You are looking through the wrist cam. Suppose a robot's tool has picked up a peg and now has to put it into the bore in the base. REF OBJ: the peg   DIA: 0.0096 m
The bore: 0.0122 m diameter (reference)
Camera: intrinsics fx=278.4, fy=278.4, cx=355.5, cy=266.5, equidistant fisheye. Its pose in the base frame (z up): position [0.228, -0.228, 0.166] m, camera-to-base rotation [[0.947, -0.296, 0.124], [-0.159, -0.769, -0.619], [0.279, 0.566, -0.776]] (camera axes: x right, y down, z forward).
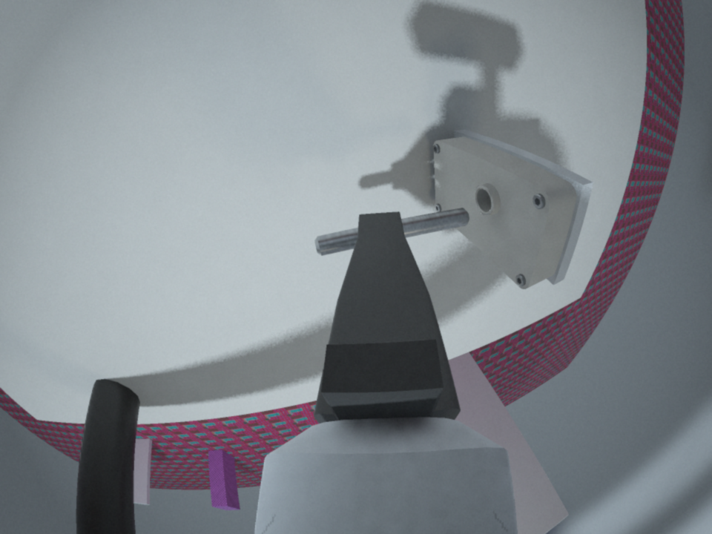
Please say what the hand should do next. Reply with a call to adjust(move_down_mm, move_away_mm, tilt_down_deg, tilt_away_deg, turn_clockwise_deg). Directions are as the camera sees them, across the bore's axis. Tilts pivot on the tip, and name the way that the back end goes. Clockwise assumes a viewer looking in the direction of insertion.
adjust(-5.5, -6.8, 5, -3, 0)
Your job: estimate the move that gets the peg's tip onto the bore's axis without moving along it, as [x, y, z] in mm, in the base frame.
[0.0, 8.4, 2.7]
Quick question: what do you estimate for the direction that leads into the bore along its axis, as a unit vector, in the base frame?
[1.00, 0.00, 0.00]
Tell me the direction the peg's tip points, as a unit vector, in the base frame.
[1.00, -0.04, 0.09]
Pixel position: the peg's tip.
(466, 216)
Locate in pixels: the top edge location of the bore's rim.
(479, 189)
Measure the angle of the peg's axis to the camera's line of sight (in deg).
61°
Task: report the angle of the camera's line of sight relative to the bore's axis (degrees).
54°
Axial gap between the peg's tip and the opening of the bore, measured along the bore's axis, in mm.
8.4 mm
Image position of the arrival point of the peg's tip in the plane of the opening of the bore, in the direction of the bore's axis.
(478, 212)
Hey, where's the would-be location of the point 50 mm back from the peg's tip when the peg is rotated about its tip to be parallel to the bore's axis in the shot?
(377, 242)
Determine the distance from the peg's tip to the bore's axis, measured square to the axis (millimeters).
8.8 mm
